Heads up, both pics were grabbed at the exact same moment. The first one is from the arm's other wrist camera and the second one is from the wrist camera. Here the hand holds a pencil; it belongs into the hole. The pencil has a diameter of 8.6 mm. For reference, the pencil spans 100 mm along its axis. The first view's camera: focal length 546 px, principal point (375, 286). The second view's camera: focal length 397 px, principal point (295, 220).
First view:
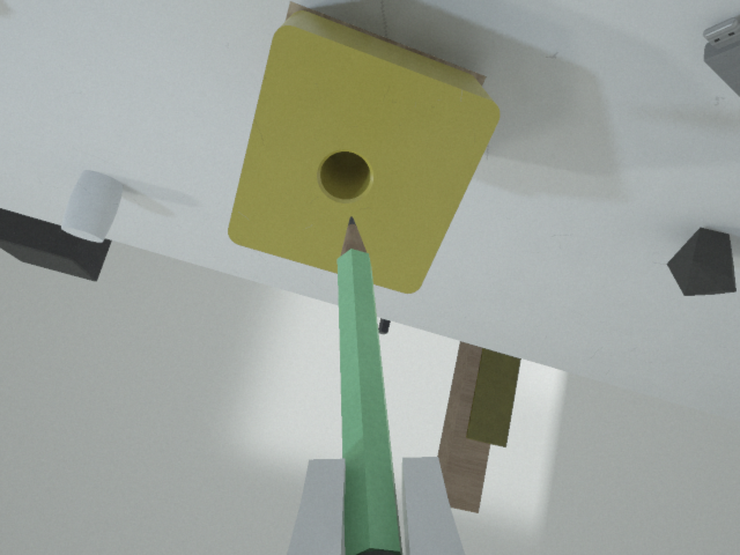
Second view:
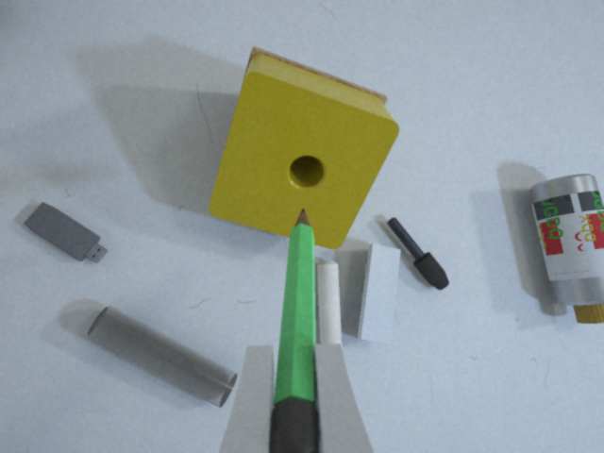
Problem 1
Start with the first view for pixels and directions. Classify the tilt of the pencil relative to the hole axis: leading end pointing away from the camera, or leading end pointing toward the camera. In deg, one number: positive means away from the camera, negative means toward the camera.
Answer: -6.1

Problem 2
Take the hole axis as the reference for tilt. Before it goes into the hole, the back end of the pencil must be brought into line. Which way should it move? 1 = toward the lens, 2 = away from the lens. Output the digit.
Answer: 1

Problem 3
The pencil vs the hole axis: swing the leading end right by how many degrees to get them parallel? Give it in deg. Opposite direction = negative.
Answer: 3.5

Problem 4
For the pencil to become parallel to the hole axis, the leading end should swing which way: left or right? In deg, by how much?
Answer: 3.5° right

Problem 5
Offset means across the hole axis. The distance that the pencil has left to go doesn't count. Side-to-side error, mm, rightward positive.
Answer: 2 mm

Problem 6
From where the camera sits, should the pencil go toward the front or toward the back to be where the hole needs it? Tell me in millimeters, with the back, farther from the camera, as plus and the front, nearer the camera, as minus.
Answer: +1 mm

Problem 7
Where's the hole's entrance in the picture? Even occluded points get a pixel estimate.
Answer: (345, 177)

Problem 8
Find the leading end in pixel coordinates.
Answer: (351, 217)

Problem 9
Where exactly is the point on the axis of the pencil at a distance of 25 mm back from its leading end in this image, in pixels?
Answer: (355, 275)

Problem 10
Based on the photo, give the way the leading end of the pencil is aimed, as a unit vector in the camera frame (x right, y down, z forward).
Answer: [-0.07, -0.62, 0.78]

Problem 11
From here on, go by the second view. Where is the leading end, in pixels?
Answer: (303, 209)

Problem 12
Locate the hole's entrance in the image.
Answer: (306, 172)

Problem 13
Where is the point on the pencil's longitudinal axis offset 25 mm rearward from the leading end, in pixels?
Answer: (302, 240)

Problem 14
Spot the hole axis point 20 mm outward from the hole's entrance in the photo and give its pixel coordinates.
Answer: (308, 193)

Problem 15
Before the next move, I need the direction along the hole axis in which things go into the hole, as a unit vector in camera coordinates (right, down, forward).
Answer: [-0.02, -0.53, 0.85]

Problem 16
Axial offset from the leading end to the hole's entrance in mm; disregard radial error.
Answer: 31 mm

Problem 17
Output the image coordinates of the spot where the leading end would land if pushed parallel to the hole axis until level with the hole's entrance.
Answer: (300, 174)

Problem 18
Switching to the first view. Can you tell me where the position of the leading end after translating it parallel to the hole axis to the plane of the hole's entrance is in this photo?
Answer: (353, 175)

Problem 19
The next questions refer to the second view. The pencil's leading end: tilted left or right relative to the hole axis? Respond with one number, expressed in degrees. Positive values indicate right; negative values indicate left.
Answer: 2.5

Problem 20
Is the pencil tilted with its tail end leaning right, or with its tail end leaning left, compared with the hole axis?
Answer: left
